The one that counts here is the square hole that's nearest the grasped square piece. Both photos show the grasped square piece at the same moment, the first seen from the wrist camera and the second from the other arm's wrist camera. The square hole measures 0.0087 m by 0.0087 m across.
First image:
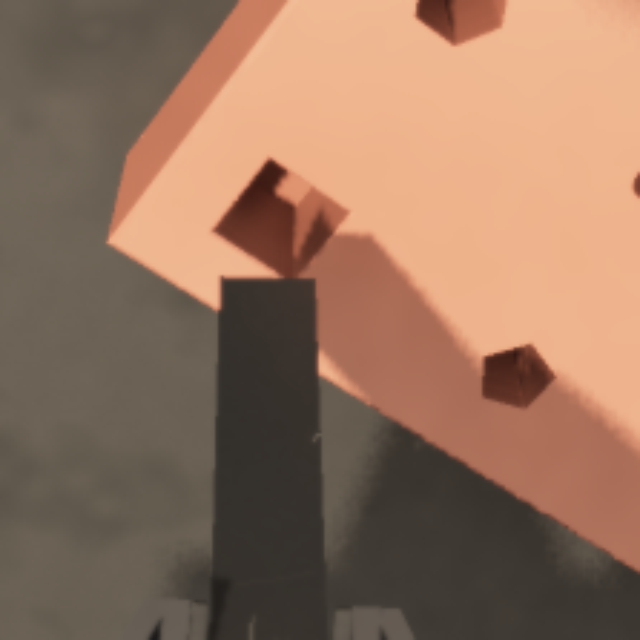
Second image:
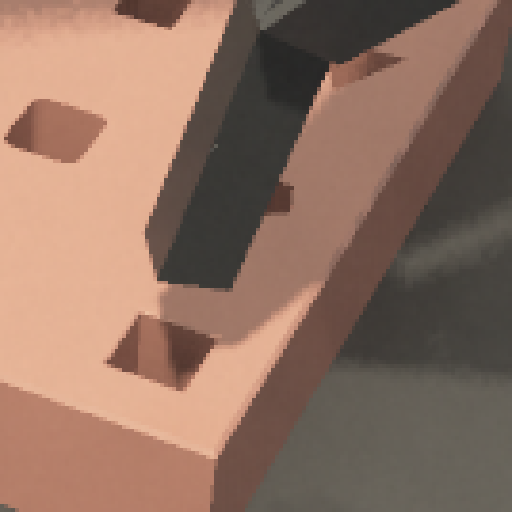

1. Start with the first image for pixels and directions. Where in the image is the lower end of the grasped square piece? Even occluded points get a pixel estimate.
(266, 311)

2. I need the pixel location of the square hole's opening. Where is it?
(281, 223)

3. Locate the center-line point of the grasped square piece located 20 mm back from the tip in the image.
(266, 504)

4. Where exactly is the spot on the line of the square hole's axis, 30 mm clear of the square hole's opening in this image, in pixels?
(276, 408)

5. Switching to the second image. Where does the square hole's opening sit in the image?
(161, 349)

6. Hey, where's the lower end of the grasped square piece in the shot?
(186, 261)

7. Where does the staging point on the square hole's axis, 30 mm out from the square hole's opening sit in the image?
(180, 121)

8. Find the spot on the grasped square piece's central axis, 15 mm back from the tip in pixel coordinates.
(237, 141)

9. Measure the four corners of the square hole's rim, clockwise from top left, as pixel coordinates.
(140, 310), (217, 337), (183, 390), (105, 362)

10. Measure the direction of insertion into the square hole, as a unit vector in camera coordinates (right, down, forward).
[0.03, 0.68, 0.74]

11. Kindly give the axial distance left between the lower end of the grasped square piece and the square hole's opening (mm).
13.1

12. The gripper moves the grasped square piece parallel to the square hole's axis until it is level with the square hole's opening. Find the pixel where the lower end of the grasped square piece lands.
(178, 355)

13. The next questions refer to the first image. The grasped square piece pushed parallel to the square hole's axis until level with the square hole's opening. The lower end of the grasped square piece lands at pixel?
(269, 238)

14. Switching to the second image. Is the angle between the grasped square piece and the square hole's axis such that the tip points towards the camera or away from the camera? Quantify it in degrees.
5° towards

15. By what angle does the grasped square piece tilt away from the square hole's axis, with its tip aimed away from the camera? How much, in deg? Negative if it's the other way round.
-5

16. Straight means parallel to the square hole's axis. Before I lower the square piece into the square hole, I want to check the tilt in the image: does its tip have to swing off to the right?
Yes

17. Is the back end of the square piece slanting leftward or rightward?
It slants rightward.

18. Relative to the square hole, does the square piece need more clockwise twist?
Yes.

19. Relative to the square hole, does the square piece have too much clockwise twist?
No.

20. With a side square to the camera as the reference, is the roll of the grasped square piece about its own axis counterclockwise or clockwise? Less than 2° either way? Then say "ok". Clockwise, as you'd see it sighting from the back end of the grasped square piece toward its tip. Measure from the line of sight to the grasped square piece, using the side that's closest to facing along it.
counterclockwise

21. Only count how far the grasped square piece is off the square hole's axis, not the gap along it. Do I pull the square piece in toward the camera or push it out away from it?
Push it out away from the camera, 0.6 mm.

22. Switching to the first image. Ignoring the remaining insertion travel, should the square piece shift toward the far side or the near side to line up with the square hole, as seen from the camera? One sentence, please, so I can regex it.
It should shift toward the near side.

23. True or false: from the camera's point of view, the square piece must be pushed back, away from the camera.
False
